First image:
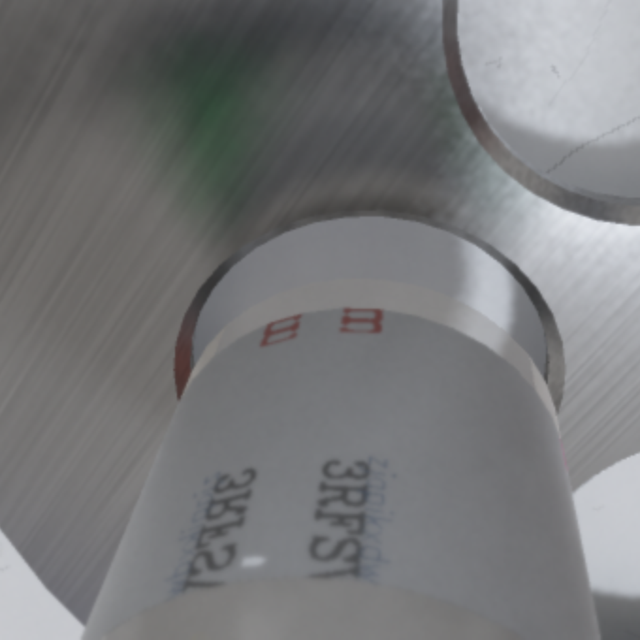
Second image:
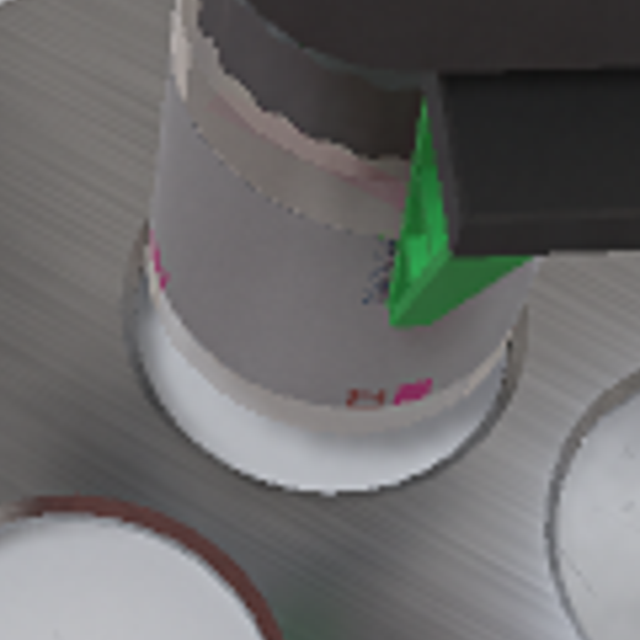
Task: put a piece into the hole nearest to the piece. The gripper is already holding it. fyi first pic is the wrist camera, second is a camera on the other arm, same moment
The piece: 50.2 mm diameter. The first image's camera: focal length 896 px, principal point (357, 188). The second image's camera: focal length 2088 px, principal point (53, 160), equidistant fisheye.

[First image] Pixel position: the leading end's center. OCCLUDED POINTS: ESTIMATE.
(368, 432)
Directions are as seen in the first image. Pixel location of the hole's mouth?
(368, 383)
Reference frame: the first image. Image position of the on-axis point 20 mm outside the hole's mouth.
(366, 484)
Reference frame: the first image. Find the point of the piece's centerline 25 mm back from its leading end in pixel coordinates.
(353, 581)
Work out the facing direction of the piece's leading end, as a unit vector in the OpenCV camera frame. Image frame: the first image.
[0.08, -0.41, 0.91]
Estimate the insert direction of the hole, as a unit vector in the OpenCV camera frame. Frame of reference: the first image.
[0.02, -0.43, 0.90]
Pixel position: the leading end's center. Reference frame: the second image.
(333, 274)
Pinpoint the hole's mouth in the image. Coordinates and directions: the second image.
(326, 309)
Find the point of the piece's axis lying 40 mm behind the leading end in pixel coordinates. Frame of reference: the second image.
(378, 94)
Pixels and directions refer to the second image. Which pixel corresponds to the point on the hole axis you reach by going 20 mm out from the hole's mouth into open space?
(343, 237)
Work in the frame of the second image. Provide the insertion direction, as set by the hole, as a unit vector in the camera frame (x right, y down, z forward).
[0.00, 0.53, 0.85]
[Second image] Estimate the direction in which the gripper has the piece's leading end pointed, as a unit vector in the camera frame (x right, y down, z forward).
[-0.03, 0.58, 0.82]
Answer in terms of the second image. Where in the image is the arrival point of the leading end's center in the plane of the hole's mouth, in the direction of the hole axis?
(324, 310)
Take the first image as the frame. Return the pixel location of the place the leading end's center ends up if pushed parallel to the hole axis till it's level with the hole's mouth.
(369, 385)
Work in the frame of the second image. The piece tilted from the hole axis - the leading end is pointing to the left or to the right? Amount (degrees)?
left, 0.6°
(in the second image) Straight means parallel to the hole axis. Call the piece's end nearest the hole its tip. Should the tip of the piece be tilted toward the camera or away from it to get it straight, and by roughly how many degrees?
Away from the camera, 3.5°
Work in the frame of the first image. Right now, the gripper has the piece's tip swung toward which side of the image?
Right
